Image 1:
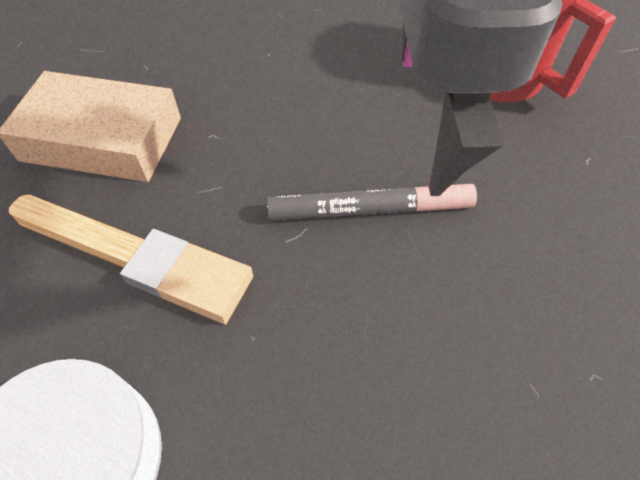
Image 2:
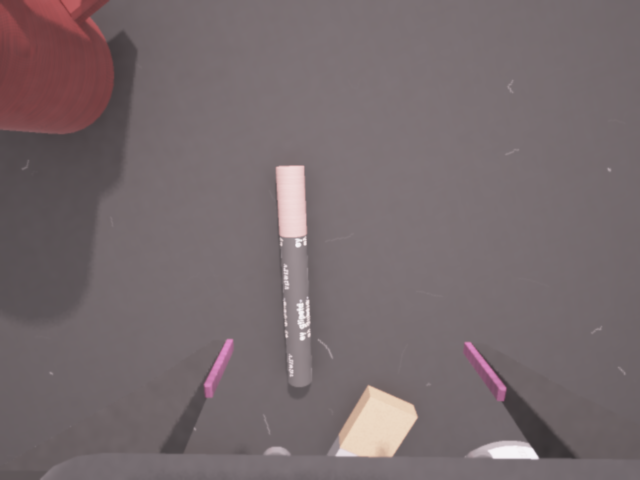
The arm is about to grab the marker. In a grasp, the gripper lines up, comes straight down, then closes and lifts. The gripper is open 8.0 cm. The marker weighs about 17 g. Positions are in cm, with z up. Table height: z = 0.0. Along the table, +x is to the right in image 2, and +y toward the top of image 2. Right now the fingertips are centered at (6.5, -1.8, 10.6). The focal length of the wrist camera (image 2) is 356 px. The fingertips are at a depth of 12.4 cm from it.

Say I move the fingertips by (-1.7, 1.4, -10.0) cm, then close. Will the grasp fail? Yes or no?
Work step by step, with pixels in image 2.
Open fingertips: (244, 239) and (375, 240)
Their height above the table: 0.6 cm
Way in: clear.
The fingers overlap it by 1.0 cm from their tips.
Width at the pads: 1.6 cm
Once gripped, the pads press on it head-on.
Weight: about 17 g
Center of mass: (295, 280), 2.6 cm horizontally from the middle of where it's gripped
The pads can hold that.
Answer: No

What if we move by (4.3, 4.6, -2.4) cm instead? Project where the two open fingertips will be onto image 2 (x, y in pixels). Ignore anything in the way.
(353, 203) and (562, 205)

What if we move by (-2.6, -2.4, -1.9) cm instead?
(186, 372) and (377, 374)
